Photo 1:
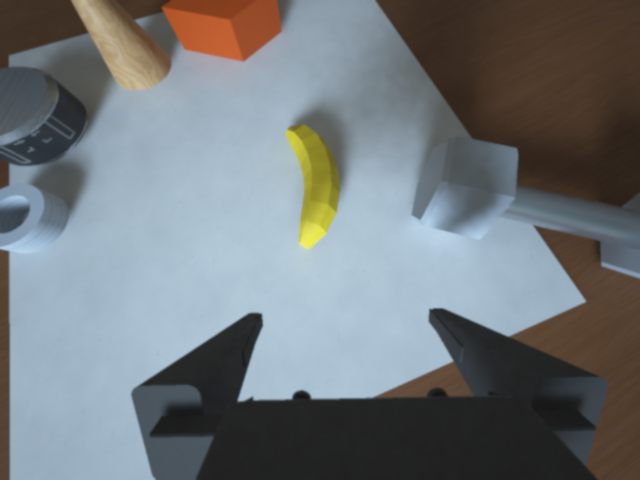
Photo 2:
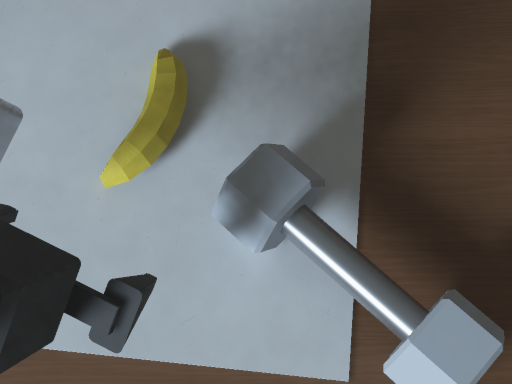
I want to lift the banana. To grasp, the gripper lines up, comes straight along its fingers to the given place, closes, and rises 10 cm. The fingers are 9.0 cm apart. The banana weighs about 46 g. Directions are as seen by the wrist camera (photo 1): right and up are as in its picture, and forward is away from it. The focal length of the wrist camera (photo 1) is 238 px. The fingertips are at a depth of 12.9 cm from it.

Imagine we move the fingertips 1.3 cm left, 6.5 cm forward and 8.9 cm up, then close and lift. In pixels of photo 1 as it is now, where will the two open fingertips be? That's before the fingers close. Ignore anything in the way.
(266, 184) and (376, 180)

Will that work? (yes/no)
yes
